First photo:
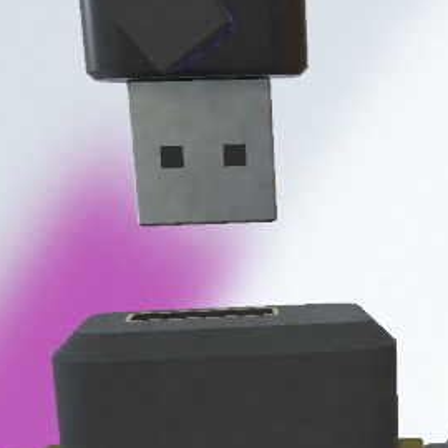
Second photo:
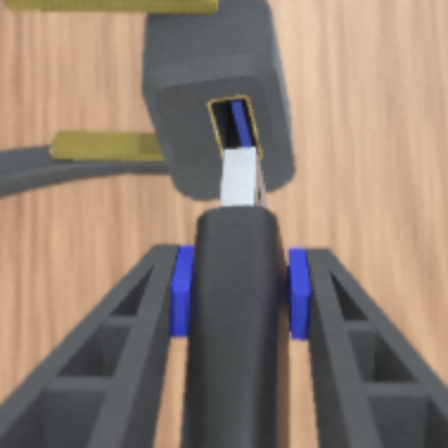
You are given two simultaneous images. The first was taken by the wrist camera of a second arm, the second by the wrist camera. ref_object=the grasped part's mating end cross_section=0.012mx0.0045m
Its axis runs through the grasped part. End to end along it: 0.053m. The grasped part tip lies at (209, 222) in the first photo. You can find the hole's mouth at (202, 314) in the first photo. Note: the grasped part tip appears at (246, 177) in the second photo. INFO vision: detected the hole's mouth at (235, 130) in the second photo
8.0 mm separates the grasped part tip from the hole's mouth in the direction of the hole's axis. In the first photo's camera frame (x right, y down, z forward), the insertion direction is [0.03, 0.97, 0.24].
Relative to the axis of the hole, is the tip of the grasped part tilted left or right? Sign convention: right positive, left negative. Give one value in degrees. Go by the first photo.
0
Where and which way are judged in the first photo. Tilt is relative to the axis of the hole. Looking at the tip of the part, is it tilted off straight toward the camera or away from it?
Away
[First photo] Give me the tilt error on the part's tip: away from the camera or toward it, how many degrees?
Away from the camera, 3°
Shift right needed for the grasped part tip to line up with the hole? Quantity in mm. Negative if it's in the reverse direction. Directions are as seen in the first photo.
-1.0
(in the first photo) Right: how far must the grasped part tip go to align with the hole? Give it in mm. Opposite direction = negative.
-1.0
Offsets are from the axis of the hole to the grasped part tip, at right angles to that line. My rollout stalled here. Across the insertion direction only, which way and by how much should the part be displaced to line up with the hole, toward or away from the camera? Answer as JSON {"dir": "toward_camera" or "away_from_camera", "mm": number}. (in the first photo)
{"dir": "toward_camera", "mm": 1.0}
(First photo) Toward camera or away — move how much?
1.0 mm toward the camera.
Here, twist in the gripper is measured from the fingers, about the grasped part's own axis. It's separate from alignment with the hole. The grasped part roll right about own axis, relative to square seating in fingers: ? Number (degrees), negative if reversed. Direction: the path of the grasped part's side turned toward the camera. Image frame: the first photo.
10
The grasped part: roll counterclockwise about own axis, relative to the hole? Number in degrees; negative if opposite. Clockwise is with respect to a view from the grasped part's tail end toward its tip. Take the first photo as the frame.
-1
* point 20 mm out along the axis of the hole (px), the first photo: (187, 78)
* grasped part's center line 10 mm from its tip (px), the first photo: (201, 103)
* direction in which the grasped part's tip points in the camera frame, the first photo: [0.03, 0.96, 0.29]
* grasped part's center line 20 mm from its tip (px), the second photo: (242, 300)
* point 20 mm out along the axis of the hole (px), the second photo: (239, 243)
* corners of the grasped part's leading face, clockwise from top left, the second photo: (222, 148), (256, 145), (268, 203), (236, 206)
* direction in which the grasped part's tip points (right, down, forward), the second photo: [-0.01, -0.72, 0.69]
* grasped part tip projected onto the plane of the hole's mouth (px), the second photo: (244, 134)
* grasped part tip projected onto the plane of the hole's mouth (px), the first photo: (214, 312)
